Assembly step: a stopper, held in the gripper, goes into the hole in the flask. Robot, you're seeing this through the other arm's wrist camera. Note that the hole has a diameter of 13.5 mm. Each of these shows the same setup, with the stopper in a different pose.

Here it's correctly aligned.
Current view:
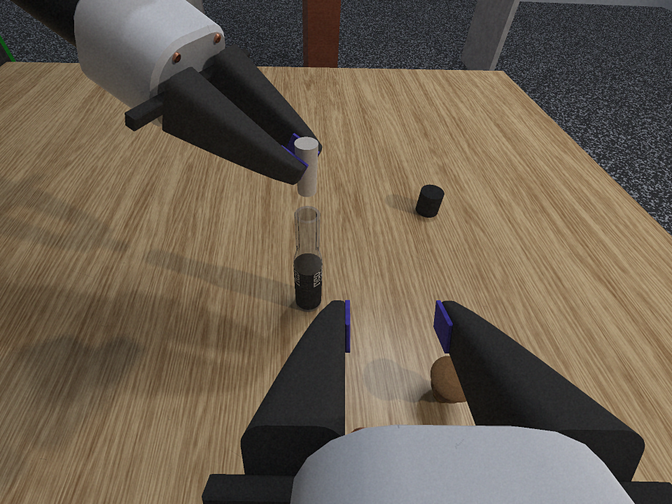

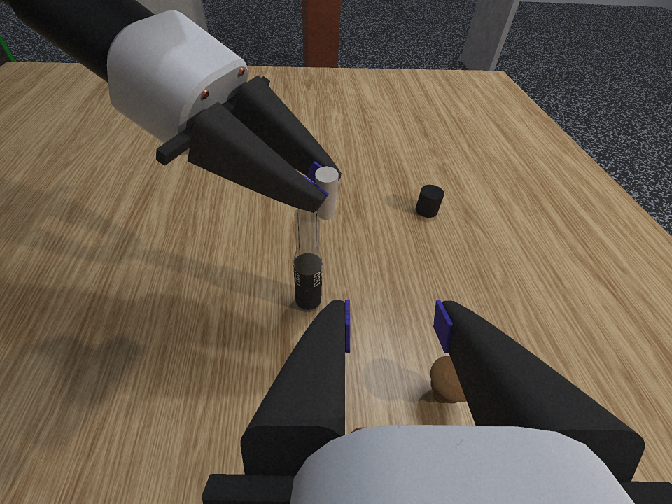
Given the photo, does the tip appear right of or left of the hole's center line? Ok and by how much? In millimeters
Right, 13 mm

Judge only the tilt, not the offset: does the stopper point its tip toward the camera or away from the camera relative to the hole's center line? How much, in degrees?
Away, 7°

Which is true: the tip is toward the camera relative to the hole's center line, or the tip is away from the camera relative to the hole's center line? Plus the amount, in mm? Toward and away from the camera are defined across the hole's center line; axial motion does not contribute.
Toward, 5 mm

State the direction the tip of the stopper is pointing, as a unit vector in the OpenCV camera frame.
[-0.04, 0.57, 0.82]

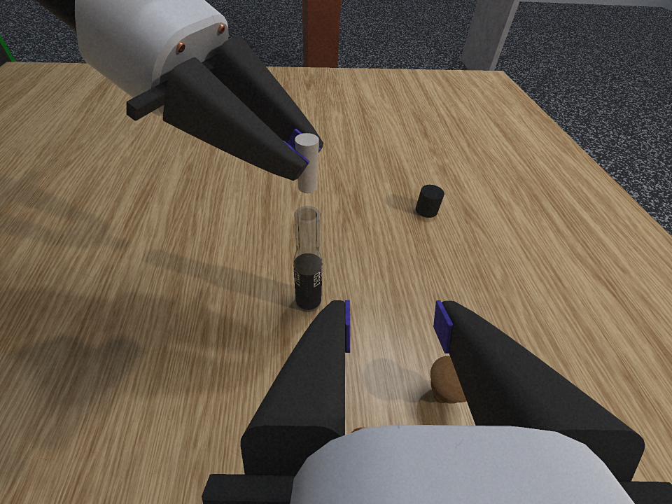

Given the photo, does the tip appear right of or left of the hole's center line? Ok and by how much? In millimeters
0 mm

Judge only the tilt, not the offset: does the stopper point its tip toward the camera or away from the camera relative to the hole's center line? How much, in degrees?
0°

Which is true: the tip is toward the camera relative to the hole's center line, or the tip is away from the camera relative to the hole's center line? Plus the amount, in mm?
Away, 2 mm

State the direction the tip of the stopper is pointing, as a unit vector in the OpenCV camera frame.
[-0.05, 0.66, 0.75]

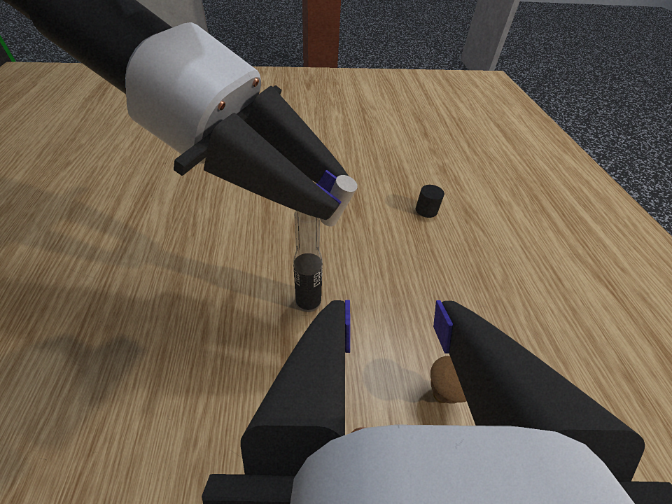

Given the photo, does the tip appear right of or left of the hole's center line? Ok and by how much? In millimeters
Right, 15 mm

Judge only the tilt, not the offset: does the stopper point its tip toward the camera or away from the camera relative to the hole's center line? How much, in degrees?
Away, 6°

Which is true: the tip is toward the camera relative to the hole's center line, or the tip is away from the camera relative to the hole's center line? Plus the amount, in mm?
Toward, 7 mm

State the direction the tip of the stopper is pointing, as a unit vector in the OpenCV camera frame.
[-0.34, 0.56, 0.76]

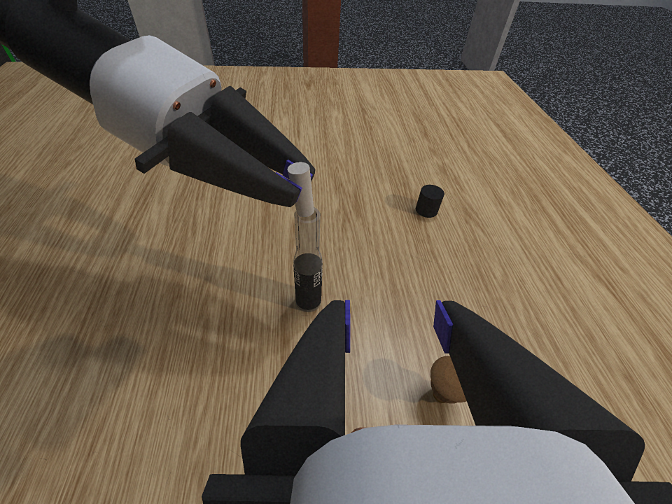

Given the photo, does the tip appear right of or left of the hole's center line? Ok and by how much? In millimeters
Left, 1 mm

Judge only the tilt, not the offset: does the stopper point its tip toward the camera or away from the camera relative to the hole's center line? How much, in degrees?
Toward, 3°

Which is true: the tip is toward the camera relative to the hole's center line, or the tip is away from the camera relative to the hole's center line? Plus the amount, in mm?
Away, 2 mm

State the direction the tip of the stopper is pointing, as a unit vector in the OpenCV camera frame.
[0.06, 0.69, 0.72]

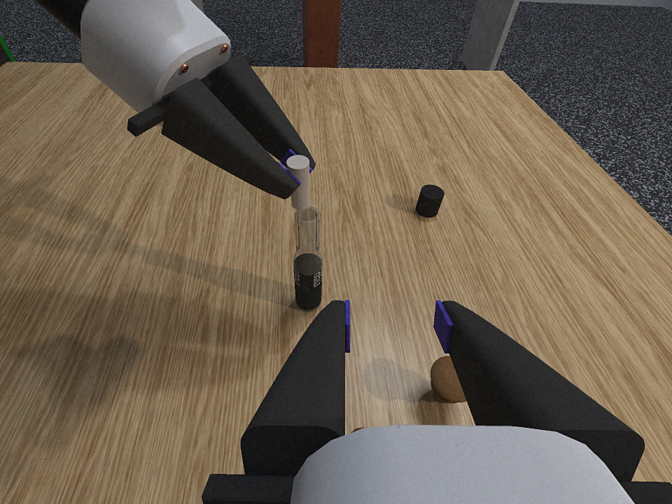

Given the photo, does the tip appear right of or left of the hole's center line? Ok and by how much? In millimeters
Left, 5 mm

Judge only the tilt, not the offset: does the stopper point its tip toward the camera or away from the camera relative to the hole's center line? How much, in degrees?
Away, 3°

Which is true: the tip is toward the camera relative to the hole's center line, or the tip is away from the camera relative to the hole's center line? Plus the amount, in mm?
Away, 3 mm

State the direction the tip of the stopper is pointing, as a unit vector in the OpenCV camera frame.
[-0.04, 0.62, 0.78]
